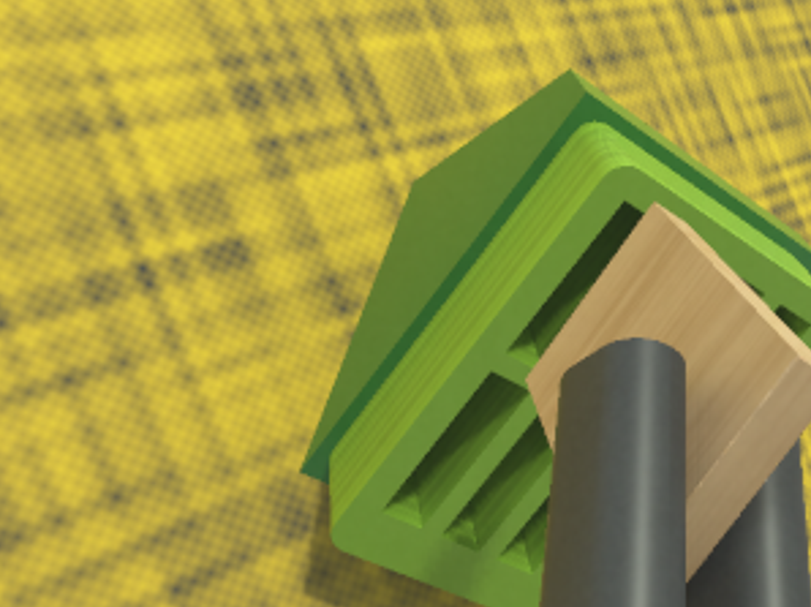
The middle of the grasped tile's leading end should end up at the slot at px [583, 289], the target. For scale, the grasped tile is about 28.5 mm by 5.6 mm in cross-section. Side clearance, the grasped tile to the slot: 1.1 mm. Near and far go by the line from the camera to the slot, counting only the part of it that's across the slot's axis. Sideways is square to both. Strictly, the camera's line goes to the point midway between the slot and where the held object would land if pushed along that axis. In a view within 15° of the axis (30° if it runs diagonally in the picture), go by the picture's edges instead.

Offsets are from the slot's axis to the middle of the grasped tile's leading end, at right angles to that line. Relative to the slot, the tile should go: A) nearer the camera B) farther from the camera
B
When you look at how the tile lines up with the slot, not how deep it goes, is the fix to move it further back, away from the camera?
Yes
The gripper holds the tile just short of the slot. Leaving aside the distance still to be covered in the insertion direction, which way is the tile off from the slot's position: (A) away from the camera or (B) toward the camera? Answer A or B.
B
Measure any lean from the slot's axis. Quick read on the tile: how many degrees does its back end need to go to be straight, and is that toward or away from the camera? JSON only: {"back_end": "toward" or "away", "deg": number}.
{"back_end": "away", "deg": 5}
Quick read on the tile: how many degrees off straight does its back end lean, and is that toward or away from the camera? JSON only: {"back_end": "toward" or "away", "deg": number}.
{"back_end": "toward", "deg": 5}
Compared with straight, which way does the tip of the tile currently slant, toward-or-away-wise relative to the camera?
Away from the camera
